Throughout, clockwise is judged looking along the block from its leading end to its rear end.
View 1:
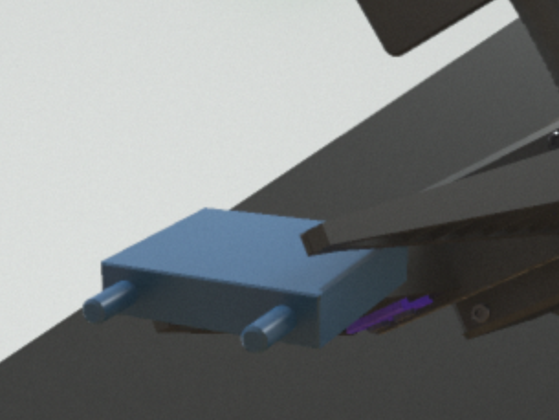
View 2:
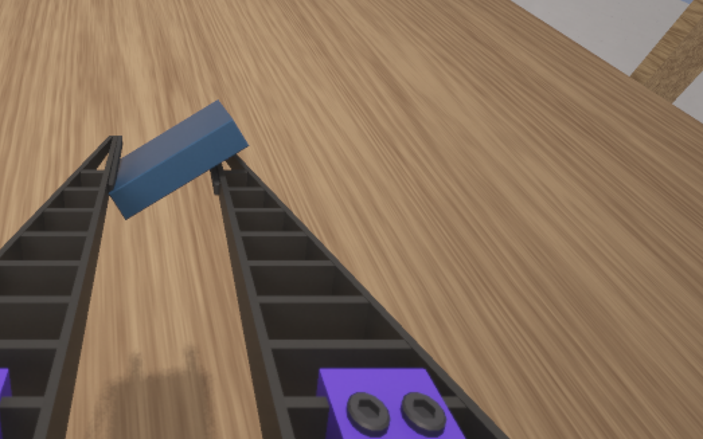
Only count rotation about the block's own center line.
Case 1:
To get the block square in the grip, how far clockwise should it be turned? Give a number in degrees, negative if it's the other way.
-32
